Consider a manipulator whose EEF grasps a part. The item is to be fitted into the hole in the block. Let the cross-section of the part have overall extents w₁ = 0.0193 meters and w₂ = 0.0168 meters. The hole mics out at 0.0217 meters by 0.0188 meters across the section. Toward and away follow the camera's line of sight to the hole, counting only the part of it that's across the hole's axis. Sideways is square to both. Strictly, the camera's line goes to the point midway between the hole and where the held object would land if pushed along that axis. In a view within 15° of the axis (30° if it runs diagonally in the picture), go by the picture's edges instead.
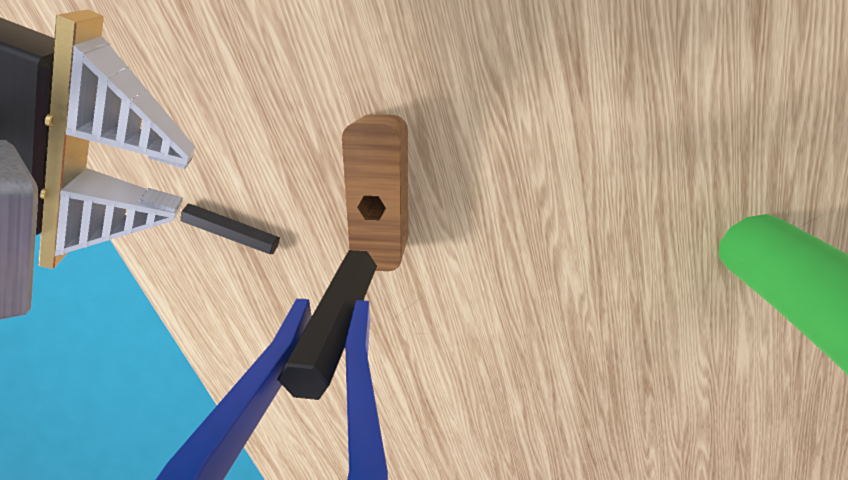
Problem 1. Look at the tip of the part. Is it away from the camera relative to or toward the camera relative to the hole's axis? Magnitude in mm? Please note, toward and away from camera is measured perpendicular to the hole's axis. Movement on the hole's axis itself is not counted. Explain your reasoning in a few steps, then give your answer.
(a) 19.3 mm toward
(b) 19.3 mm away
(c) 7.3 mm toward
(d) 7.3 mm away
Tip at (359, 263), hole at (371, 208)
Gap along the axis ≈ 89.5 mm
Pushed straight in, it lands at (387, 206)
Its miss has a component of 9.3 px toward the camera
Scale that way ≈ 1.28 px/mm
Offset = 9.3 / 1.28 = 7.3 mm
So: c

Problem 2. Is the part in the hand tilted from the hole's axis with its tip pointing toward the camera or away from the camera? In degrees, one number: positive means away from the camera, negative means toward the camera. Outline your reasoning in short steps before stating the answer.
Tip at (359, 263)
50 mm back along its center line: (329, 326)
If it were straight, that would be at (331, 320)
The difference has a component of 7.0 px away from the camera
At about 1.94 px/mm, that's 7.0 / 1.94 = 3.6 mm
Its rear end leans asin(3.6 / 50) = 4° that way, so its tip points toward the camera
So: -4

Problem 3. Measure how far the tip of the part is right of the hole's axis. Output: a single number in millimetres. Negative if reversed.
9.3
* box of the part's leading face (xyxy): [343, 250, 375, 276]
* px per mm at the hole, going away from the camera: 1.3
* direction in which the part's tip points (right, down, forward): [0.11, -0.47, 0.88]
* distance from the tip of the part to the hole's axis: 11.8 mm
